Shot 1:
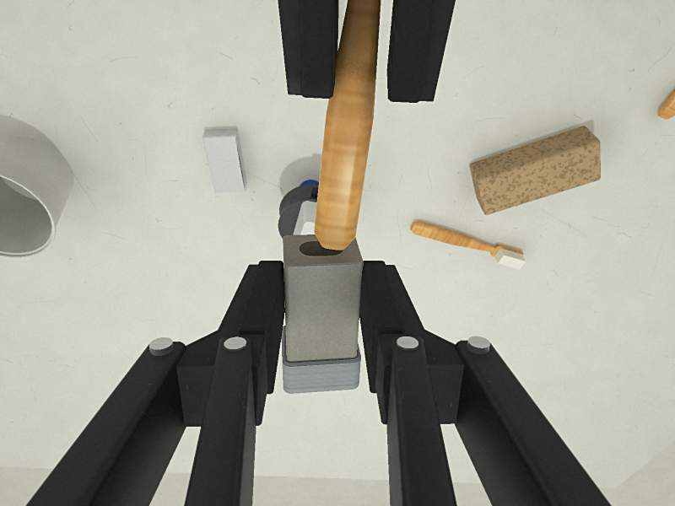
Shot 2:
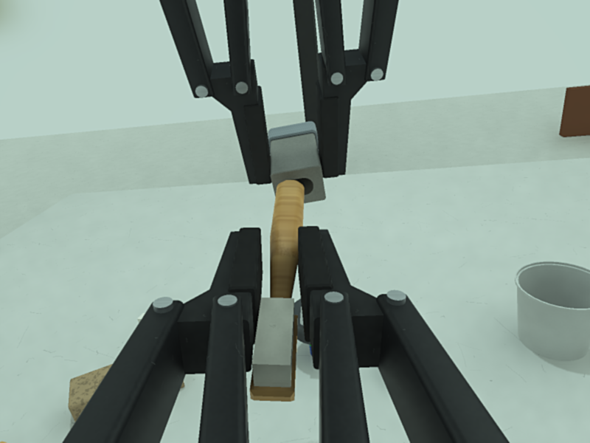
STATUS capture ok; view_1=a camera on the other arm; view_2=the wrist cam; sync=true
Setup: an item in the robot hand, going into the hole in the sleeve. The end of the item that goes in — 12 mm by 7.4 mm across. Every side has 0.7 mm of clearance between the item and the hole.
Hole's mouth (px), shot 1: [321, 248]
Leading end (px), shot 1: [333, 245]
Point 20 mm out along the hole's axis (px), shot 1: [322, 185]
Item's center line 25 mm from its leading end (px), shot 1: [343, 162]
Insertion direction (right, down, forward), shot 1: [-0.03, 0.86, 0.52]
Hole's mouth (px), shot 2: [298, 187]
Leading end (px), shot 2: [290, 184]
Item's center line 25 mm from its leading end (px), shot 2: [287, 218]
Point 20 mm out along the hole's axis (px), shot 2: [301, 211]
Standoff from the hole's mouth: 3 mm
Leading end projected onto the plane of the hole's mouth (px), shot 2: [290, 181]
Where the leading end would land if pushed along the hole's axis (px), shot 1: [333, 254]
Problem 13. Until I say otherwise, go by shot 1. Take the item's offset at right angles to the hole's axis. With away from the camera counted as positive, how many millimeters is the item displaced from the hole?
-3 mm
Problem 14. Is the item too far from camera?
No
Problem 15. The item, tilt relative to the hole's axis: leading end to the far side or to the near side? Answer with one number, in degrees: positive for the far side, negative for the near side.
-2
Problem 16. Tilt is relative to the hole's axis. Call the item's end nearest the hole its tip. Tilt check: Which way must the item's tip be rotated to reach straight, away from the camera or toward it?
The tip must be rotated 2° away from the camera.
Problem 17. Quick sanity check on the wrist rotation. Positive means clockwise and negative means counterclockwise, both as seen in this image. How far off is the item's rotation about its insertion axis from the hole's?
10°
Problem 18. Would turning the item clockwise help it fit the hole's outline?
No.
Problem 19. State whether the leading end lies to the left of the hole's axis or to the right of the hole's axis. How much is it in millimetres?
3 mm right
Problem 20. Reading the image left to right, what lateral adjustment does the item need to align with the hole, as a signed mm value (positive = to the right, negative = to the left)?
-3 mm
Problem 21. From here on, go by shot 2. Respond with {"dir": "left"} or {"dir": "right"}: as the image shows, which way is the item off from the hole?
{"dir": "left"}
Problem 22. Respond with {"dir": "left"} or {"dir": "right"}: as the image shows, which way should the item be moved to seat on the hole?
{"dir": "right"}
